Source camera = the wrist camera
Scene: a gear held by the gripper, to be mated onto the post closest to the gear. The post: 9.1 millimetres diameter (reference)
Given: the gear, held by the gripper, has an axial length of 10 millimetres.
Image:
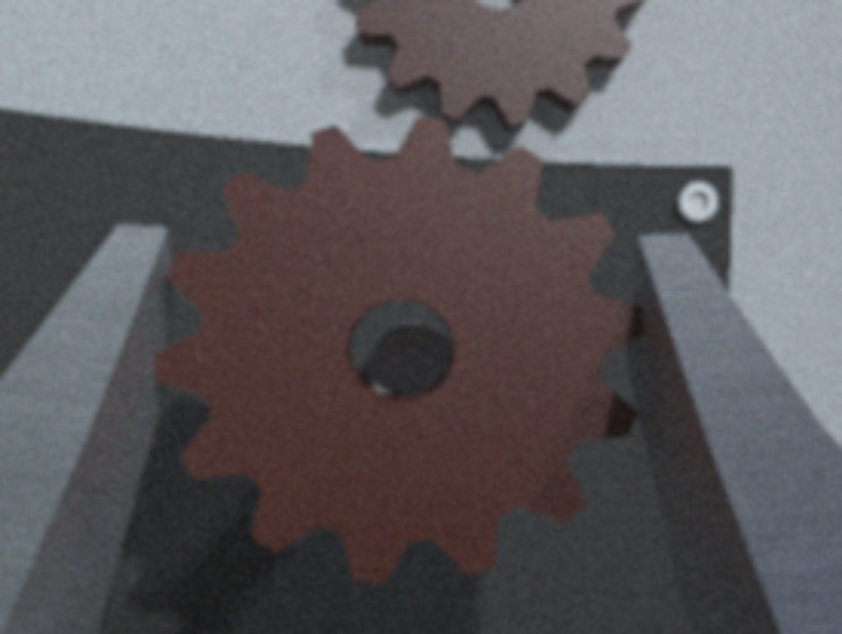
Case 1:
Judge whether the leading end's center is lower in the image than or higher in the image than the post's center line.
higher
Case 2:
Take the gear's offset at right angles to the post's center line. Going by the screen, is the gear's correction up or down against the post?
The correction is down on the screen.
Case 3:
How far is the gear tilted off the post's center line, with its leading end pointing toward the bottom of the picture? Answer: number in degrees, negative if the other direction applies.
0
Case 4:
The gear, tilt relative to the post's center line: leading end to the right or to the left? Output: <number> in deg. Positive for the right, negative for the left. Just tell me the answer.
0
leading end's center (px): (400, 348)
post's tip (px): (413, 366)
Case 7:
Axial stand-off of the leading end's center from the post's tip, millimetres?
Unclear from nearly end-on: roughly 4 to 20 mm. A look from the side would settle it.
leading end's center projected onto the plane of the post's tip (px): (400, 346)
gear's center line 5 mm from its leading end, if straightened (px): (400, 349)
